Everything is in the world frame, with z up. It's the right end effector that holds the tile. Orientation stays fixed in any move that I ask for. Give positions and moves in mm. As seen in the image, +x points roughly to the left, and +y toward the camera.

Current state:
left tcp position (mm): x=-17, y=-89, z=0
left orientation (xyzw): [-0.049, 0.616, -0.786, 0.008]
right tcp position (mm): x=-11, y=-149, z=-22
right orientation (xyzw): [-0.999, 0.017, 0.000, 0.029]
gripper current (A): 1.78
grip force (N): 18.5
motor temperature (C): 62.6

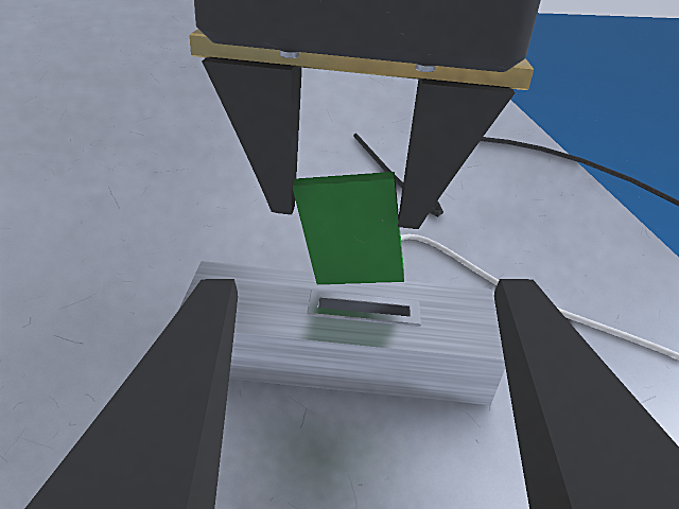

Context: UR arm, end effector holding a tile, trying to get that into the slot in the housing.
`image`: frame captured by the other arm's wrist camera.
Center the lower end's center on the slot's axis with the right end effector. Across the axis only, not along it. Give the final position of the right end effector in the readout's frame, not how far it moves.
x=-13, y=-143, z=-22

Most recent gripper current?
1.78 A

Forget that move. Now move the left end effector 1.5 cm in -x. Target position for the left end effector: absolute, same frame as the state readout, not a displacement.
x=-32, y=-89, z=0
